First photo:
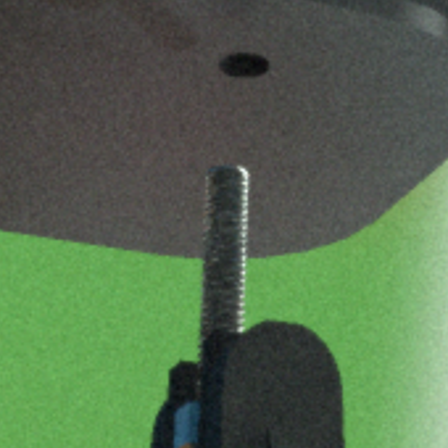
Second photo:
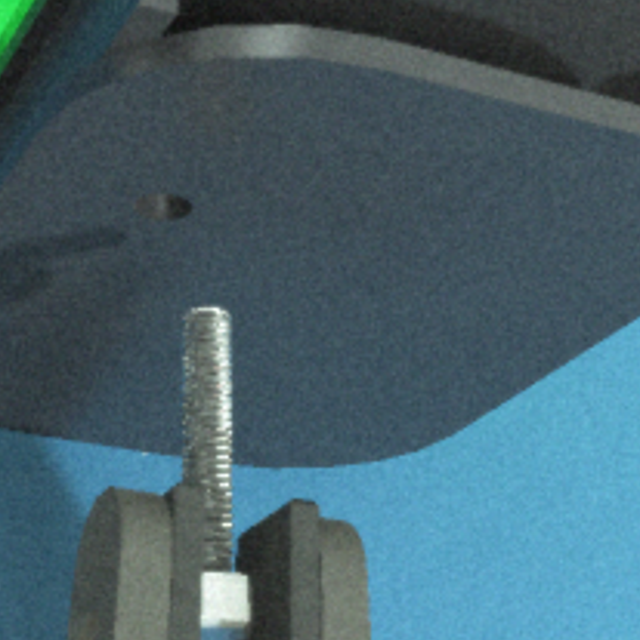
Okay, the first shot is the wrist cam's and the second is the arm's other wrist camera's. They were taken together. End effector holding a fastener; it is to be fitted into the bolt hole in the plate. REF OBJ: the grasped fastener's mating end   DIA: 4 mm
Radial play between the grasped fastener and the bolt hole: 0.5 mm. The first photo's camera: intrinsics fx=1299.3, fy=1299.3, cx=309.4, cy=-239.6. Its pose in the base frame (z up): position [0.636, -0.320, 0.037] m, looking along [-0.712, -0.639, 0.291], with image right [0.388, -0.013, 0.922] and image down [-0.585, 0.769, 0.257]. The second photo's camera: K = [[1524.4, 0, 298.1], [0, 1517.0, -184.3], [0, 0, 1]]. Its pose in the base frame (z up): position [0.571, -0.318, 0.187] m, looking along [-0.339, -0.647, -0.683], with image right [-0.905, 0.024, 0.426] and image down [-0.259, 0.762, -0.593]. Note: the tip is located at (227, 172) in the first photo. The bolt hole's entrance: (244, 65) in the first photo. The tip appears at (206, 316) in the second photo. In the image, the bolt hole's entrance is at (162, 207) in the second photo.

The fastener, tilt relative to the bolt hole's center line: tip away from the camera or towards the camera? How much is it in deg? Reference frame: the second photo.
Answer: away, 0.4°
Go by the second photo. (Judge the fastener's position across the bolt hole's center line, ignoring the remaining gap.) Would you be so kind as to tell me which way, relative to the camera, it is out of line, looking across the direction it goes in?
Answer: Away from the camera
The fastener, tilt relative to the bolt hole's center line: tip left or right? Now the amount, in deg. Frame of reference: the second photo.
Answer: left, 2.6°
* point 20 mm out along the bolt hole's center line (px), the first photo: (236, 279)
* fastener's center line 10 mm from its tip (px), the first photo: (223, 283)
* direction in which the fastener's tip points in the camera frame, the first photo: [0.00, -0.78, 0.62]
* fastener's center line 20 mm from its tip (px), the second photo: (207, 582)
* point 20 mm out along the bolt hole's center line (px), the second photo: (147, 451)
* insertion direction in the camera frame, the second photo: [0.00, -0.75, 0.66]
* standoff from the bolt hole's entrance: 8.8 mm
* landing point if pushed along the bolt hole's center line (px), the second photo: (210, 215)
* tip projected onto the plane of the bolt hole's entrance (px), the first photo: (231, 85)
